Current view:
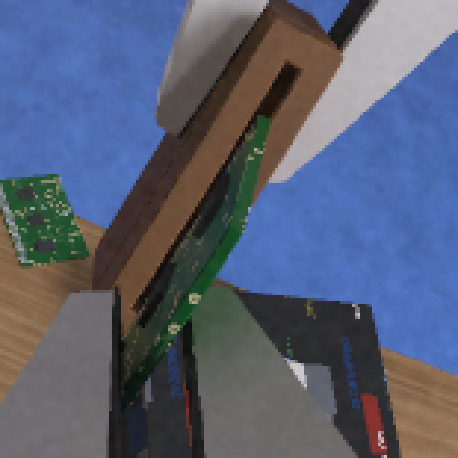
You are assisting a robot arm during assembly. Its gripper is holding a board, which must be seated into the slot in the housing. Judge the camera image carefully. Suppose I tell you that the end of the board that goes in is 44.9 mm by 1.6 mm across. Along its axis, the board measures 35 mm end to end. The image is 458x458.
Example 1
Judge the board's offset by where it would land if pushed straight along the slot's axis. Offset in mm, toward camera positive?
-1.2 mm
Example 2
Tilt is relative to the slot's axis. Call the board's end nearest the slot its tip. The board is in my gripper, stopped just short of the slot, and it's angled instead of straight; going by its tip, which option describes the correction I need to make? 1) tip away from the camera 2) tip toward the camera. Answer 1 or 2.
2
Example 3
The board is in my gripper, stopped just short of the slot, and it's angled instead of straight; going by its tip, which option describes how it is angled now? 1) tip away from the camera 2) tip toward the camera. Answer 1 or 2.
1
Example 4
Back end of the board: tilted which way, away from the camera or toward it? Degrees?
Toward the camera, 3°
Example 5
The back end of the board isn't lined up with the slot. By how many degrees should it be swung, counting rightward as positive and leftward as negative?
+11°
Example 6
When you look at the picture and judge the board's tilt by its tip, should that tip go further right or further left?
The tip should go further left.
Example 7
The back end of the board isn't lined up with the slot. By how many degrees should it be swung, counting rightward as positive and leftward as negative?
+11°
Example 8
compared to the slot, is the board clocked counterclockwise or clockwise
counterclockwise
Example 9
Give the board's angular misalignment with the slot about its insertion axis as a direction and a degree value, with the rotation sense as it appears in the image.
anticlockwise 2 deg
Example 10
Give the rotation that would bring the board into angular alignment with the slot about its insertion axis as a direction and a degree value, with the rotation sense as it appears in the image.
clockwise 2 deg
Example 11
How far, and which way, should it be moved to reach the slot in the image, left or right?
5.2 mm right
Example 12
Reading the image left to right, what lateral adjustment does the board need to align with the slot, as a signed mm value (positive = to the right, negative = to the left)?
+5.2 mm
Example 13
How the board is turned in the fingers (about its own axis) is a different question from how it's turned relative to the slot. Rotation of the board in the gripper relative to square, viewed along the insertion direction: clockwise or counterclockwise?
Clockwise
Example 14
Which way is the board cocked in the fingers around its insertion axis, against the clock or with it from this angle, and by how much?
With the clock, 30°
